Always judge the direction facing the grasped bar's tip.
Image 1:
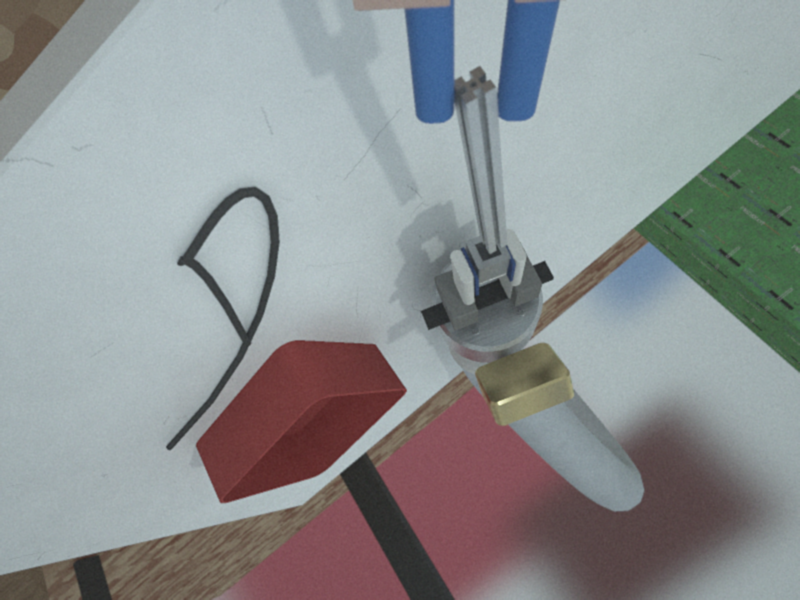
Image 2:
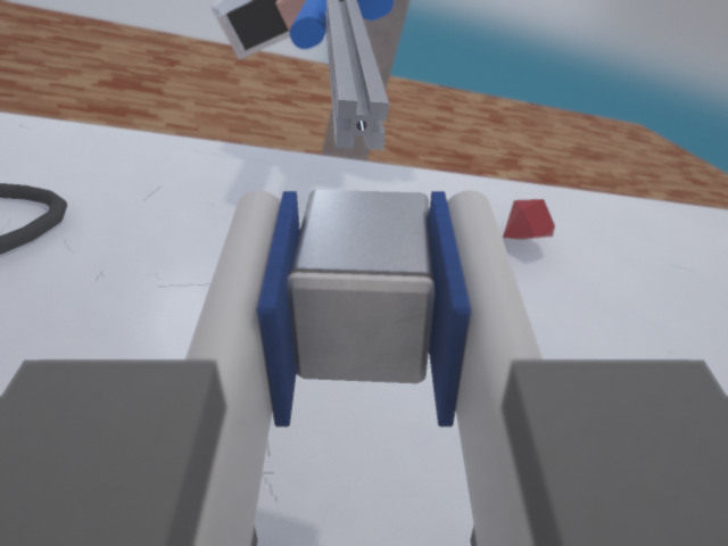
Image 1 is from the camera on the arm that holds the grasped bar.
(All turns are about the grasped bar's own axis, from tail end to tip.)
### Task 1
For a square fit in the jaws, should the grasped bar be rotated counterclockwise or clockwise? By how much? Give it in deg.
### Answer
28 deg counterclockwise
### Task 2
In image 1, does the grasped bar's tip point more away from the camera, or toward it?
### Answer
away
